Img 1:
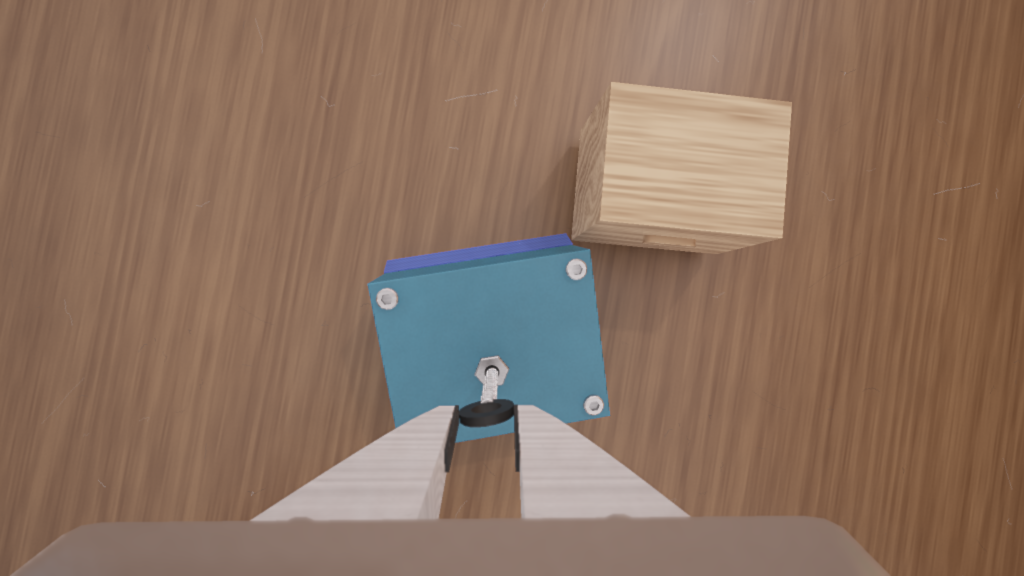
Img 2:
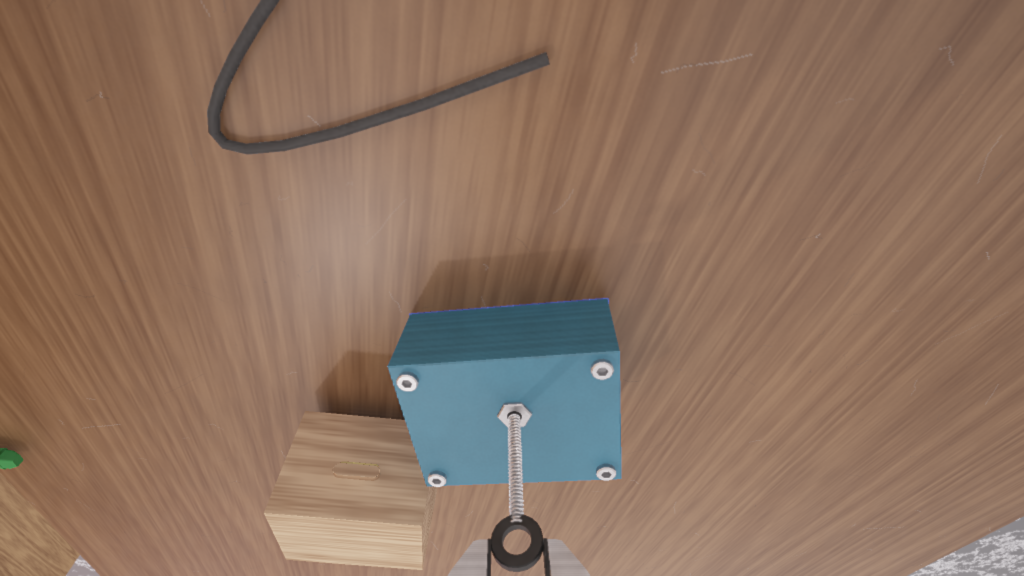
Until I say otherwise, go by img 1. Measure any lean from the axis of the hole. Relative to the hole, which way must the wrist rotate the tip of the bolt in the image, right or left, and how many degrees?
Left, 3 degrees
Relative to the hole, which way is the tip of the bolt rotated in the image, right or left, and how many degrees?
Right, 3 degrees
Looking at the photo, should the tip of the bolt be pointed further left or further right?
It should be pointed further left.
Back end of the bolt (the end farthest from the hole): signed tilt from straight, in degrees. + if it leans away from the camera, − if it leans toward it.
-6°
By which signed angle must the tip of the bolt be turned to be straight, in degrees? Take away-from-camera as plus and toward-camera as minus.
-6°
